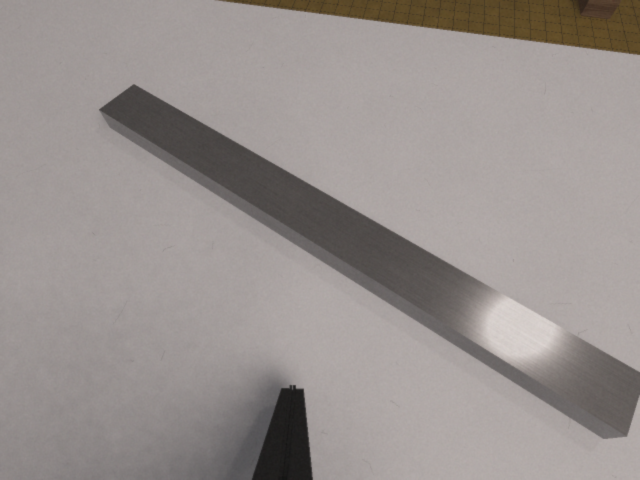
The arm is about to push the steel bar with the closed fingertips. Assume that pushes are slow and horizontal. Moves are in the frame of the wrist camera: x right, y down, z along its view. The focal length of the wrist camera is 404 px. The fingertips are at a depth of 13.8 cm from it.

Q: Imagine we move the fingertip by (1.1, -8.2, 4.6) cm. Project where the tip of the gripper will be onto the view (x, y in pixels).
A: (323, 183)

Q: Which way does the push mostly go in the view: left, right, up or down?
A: up

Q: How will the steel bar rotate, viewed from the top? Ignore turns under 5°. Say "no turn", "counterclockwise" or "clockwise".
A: no turn
